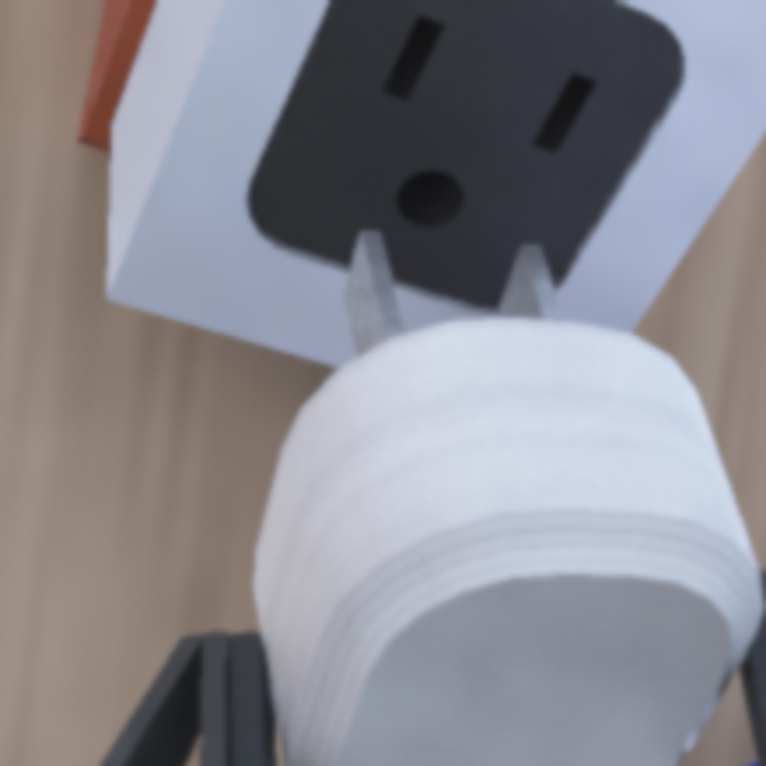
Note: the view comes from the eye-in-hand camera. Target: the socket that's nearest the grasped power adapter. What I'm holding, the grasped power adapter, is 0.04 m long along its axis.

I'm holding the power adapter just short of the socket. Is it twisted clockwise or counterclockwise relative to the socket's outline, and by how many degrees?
Counterclockwise, 10 degrees.
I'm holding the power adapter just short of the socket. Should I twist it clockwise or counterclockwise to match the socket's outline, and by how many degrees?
Clockwise, 10 degrees.
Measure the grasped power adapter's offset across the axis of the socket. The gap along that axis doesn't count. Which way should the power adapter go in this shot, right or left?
It should go right.
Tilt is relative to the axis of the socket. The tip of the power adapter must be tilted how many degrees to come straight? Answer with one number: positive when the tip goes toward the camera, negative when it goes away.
-3°
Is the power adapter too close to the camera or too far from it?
Too far
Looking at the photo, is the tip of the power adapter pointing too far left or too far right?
It's pointing too far left.
